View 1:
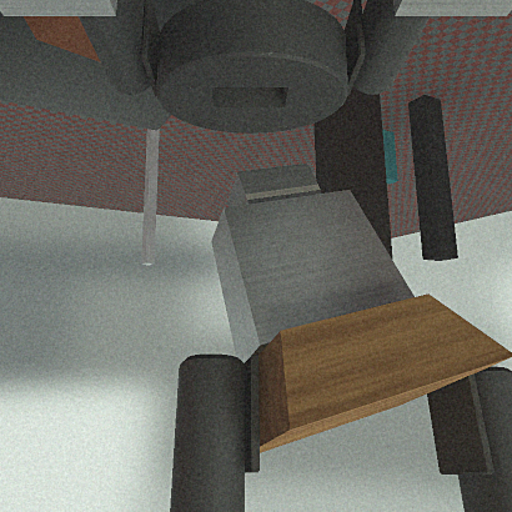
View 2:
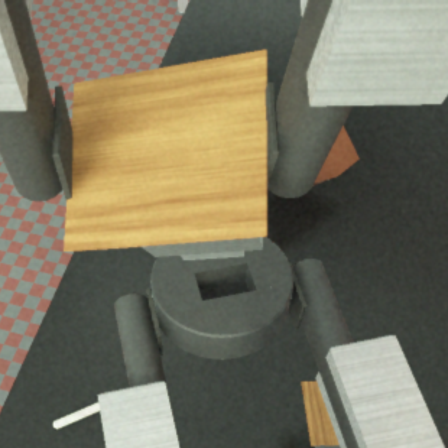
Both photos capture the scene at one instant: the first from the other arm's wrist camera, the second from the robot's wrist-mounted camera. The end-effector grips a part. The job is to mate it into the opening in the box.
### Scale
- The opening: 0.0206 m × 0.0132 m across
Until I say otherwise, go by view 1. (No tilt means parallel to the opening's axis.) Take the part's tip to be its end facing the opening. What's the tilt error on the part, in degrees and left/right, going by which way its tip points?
18° left
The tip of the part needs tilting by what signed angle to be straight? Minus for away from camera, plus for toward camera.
+17°
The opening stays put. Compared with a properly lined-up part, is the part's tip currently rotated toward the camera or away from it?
The tip is rotated 17° away from the camera.
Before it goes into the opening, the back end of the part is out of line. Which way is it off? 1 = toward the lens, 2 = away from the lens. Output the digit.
1
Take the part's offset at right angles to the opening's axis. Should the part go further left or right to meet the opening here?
left
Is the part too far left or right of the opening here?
right
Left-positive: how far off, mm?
-4.5 mm
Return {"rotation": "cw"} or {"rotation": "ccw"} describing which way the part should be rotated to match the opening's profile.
{"rotation": "ccw"}
